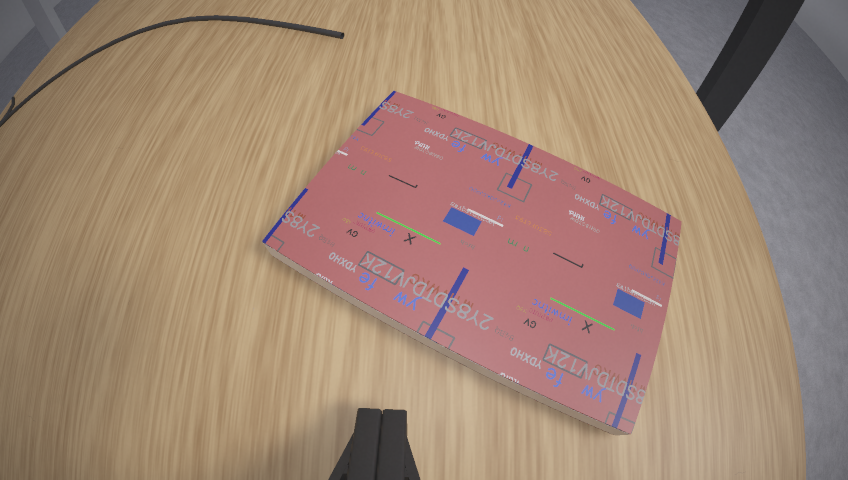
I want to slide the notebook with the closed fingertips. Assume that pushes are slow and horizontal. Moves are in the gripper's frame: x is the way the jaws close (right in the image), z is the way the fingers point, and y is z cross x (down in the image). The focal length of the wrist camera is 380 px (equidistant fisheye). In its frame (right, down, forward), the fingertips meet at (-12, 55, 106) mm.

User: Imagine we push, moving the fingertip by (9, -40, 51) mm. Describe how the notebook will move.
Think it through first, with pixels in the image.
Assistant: The push goes from (383, 421) to (416, 235).
In the image, it goes mostly up.
The center of mass is at (494, 237).
The push's line passes left of the center of mass.
Pushing up, left of the center of mass, turns it clockwise.
Answer: It slides, and turns clockwise by about 20° (seen from above).
